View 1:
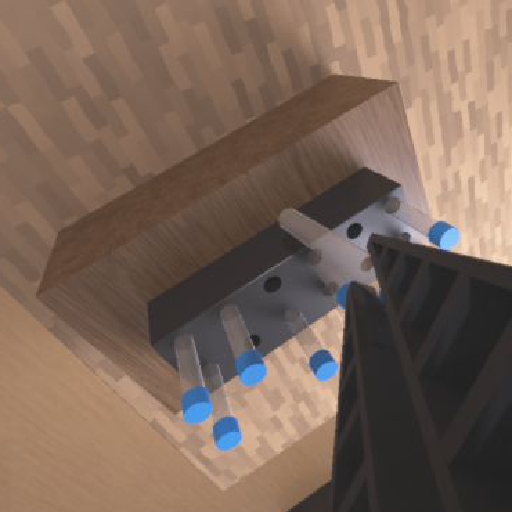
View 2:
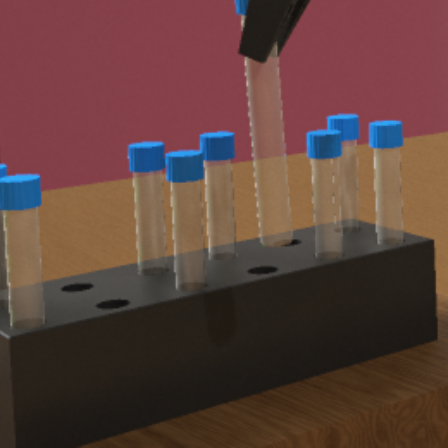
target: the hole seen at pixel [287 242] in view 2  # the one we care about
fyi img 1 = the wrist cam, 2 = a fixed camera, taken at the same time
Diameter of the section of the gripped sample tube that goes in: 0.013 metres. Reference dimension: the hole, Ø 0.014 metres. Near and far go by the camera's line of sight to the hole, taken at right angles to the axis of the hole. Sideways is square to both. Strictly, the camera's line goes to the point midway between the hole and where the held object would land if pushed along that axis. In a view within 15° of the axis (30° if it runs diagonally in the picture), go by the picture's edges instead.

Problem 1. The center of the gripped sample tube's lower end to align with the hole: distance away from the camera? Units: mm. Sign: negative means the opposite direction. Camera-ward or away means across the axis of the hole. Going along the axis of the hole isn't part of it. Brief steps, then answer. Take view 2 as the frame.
View 2: tip at [276, 242], hole at [287, 242]
View 1: tip at [287, 218], hole at [252, 342]
Let g be the gap along the axis, d the offset away from view 2's camera, and s the offset to the right in view 2
s ≈ -4.9 mm
In view 2 it looks 0.4 mm out along the axis: 0.97 g + 0.23 d = 0.4
In view 1 it looks -53.8 mm out along the axis: 0.71 g + 0.65 d - 0.26 s = -53.8
Solving: g = 27.7 mm, d = -115.0 mm
Final answer: 115.0
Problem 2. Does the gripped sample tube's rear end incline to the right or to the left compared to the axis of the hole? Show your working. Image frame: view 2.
Tip at [276, 242]
50 mm back along its center line: [266, 123]
If it were straight, that would be at [270, 119]
The difference has a component of 4.2 px to the left
At about 2.53 px/mm, that's 4.2 / 2.53 = 1.7 mm
Its rear end leans asin(1.7 / 50) = 2° that way, so its tip points to the right
Final answer: Left
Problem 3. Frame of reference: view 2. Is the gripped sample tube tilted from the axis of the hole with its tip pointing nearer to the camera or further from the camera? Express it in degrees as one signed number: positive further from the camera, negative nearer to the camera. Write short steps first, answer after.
If it were straight, the gripped sample tube would be seen about 77° from end-on
It's seen about 69° from end-on
Its rear end leans 77 - 69 = 8° nearer to the camera, so its tip points further from the camera
Final answer: 8
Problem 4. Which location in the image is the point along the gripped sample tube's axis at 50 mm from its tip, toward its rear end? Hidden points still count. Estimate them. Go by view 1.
[332, 247]
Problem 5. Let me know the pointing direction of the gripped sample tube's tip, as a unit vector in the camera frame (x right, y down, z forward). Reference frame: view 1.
[-0.43, -0.27, 0.86]
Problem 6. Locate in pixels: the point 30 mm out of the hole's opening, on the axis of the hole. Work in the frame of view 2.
[284, 183]
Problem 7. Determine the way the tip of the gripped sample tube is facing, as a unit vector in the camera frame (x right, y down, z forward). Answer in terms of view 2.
[0.05, 0.98, 0.20]
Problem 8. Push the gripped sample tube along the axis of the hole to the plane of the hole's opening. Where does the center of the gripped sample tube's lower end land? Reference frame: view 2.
[279, 310]
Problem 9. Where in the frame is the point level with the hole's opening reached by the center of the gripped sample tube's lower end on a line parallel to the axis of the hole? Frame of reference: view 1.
[271, 201]
